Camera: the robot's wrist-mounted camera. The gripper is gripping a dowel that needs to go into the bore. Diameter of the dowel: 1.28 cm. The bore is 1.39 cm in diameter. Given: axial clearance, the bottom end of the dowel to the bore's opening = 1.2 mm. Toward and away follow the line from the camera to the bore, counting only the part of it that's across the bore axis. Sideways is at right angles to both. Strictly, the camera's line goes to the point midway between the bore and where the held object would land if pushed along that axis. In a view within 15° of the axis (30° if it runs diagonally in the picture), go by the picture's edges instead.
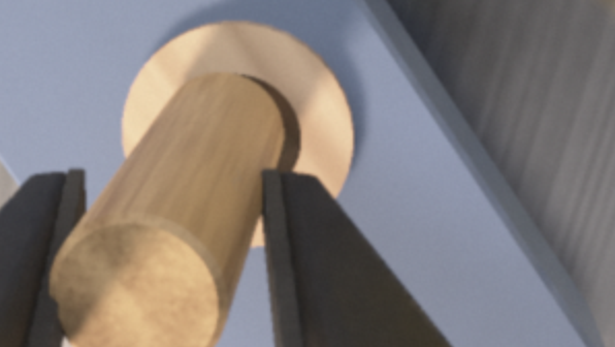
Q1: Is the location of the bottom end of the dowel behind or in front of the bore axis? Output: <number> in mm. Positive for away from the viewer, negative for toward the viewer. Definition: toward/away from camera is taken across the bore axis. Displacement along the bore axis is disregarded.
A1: 0

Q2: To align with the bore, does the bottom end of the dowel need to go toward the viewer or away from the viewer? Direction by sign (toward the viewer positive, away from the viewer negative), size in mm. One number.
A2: 0

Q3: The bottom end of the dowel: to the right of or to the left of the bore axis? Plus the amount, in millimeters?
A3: 2 mm left

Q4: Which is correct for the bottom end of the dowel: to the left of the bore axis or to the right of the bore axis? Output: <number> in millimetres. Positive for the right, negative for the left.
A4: -2

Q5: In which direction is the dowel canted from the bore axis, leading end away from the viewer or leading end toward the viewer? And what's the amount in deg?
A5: 0.9° toward
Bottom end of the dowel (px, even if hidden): (222, 130)
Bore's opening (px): (235, 138)
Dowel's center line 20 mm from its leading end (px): (189, 196)
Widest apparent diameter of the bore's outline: 132 px
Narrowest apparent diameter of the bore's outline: 125 px
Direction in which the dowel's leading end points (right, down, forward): [0.17, -0.26, 0.95]
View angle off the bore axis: 18.0°
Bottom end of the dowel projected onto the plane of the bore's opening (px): (224, 127)
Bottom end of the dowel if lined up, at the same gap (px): (234, 141)
